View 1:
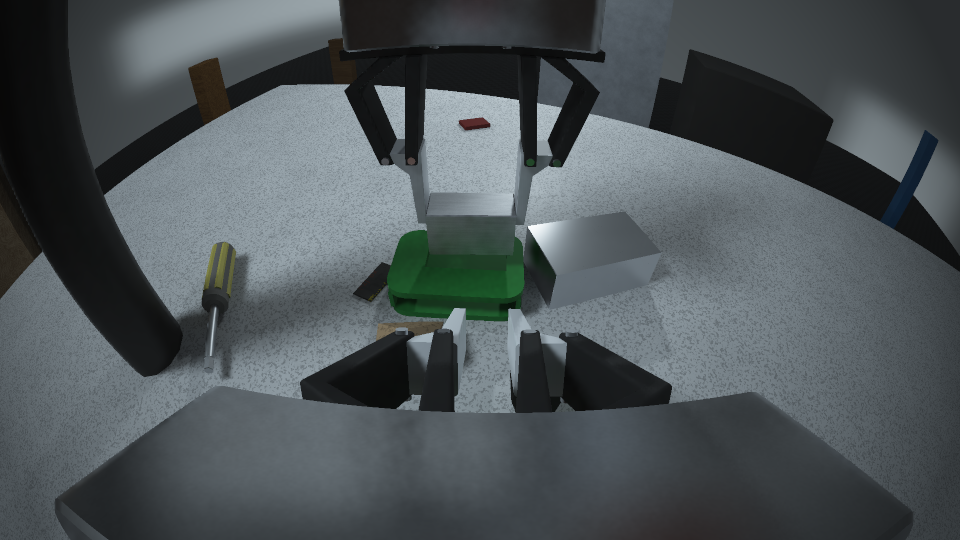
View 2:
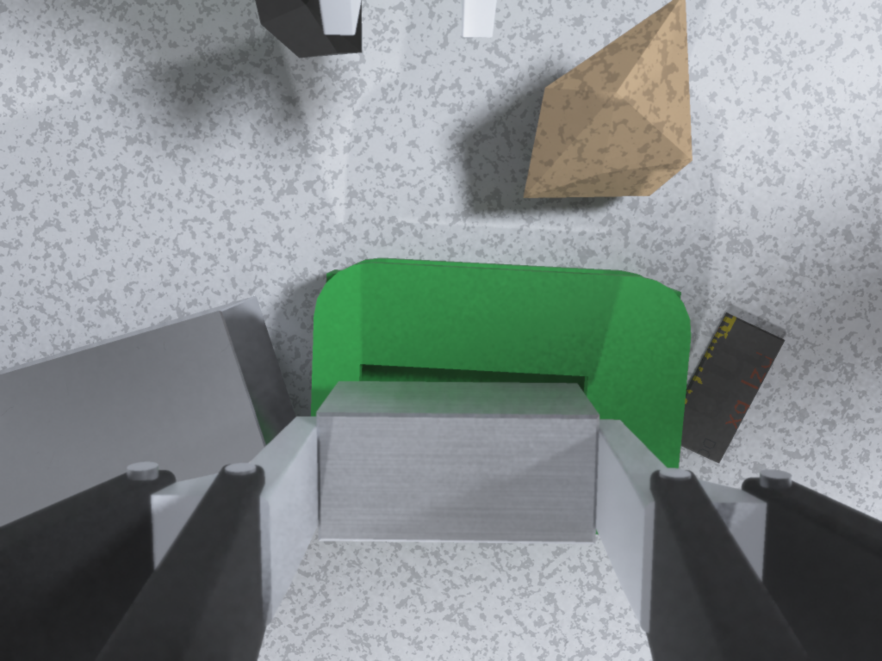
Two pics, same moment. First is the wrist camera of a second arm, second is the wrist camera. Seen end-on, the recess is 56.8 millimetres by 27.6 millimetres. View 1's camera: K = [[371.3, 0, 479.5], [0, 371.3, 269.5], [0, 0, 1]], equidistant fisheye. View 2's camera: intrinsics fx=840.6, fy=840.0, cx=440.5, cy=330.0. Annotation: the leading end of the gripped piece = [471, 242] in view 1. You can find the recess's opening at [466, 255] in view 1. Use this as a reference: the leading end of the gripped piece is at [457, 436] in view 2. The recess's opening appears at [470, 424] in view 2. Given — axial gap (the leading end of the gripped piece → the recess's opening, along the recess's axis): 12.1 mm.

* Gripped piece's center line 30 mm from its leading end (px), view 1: [471, 206]
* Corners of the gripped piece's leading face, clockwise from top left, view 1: [434, 230], [509, 231], [511, 255], [430, 254]
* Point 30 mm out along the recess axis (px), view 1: [466, 221]
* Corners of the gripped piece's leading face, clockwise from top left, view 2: [342, 383], [573, 385], [570, 489], [343, 486]
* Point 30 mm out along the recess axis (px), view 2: [472, 459]
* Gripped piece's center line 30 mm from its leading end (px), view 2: [457, 475]
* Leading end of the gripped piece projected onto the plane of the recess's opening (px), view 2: [457, 423]
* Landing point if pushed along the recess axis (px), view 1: [471, 255]
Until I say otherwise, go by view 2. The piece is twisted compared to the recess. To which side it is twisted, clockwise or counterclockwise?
Counterclockwise
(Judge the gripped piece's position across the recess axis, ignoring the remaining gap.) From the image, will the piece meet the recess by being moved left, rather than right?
No
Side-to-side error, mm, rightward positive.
-3 mm
